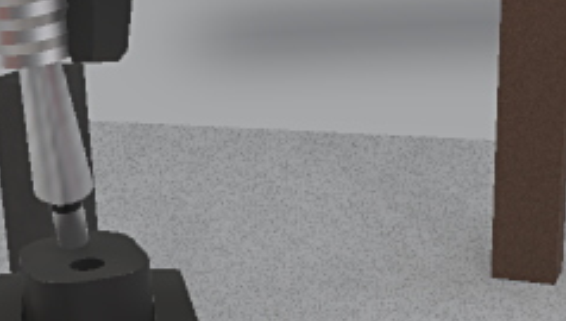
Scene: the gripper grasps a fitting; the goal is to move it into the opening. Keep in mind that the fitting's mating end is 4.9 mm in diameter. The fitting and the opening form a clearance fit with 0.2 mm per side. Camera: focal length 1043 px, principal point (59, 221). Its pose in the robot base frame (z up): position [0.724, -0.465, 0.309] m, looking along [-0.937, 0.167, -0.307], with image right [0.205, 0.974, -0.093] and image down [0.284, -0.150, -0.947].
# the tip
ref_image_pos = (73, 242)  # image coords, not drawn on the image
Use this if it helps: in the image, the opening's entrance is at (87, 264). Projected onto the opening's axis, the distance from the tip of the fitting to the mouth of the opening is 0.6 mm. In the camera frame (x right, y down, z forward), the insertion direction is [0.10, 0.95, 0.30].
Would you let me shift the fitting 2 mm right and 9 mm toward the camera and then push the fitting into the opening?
Not yet. Tilt the fitting's rear end 5° right and 9° away from the camera, pivoting on its tip. Then make that move, and guide it straight in.
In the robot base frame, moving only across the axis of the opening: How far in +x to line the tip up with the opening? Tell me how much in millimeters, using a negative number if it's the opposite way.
9
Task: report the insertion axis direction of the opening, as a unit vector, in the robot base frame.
[0.01, 0.00, -1.00]
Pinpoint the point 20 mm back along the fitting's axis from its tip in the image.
(51, 124)
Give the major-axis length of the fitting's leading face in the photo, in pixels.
31
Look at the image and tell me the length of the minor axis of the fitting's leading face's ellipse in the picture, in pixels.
14
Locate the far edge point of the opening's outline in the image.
(86, 258)
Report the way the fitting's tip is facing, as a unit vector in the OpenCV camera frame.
[0.17, 0.88, 0.44]
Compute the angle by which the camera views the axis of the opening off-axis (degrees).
70
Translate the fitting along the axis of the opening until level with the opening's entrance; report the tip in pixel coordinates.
(74, 245)
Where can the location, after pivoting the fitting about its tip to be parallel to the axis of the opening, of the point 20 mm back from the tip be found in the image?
(61, 117)
